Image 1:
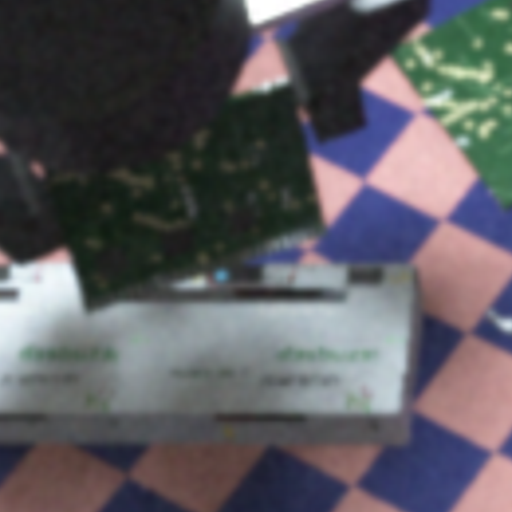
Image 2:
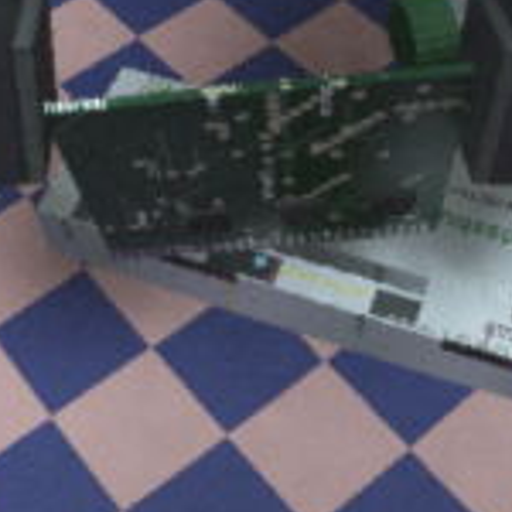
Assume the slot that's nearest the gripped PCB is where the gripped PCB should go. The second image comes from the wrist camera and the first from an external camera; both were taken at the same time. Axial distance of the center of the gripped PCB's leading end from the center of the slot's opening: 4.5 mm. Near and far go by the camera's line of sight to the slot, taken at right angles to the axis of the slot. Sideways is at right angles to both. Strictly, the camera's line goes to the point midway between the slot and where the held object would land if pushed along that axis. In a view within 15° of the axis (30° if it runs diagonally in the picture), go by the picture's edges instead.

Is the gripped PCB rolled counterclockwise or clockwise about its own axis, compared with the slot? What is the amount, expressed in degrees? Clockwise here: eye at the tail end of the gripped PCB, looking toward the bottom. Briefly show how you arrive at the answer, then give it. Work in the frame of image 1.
Across its bottom, its midline runs from [88, 311] to [324, 234]
Matched to the slot, that would run from [87, 274] to [328, 271]
So it's rolled about 24° counterclockwise
So: 24 deg counterclockwise

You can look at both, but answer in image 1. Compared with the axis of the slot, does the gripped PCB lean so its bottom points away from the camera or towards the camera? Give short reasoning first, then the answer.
If it were straight, the gripped PCB would be seen about 34° from end-on
It's seen about 44° from end-on
Its tail end leans 44 - 34 = 10° away from the camera, so its bottom points towards the camera
So: towards

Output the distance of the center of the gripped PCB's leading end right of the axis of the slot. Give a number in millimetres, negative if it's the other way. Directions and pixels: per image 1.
-0.5

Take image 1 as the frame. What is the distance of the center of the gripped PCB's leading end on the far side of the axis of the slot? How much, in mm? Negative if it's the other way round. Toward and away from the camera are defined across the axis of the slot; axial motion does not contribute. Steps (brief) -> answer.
Image 1: bottom at [208, 272], slot at [218, 295]
Image 2: bottom at [274, 243], slot at [270, 240]
Let g be the gap along the axis, d the offset away from image 1's camera, and s the offset to the right in image 1
s ≈ -0.5 mm
In image 1 it looks 5.4 mm out along the axis: 0.56 g + 0.83 d = 5.4
In image 2 it looks -0.4 mm out along the axis: 0.55 g - 0.84 d - 0.03 s = -0.4
Solving: g = 4.5 mm, d = 3.5 mm
So: +3.5

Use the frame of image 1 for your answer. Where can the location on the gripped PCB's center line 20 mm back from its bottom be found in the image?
[190, 208]

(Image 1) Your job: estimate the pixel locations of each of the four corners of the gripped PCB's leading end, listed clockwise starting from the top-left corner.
[87, 309], [323, 231], [325, 236], [89, 314]

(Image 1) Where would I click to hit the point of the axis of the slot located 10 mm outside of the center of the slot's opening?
[210, 270]

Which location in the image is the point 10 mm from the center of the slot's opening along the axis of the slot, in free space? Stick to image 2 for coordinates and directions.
[269, 206]

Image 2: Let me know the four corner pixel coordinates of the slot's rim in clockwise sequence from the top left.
[128, 187], [430, 278], [424, 297], [119, 203]

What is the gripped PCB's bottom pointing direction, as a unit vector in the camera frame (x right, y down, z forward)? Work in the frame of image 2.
[0.14, 0.46, 0.87]

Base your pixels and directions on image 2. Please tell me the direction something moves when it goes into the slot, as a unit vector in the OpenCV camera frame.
[0.10, 0.61, 0.79]

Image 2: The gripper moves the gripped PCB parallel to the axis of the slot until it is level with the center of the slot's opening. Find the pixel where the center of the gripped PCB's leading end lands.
[274, 257]

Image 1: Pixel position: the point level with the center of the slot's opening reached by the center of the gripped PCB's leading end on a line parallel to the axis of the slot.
[211, 283]
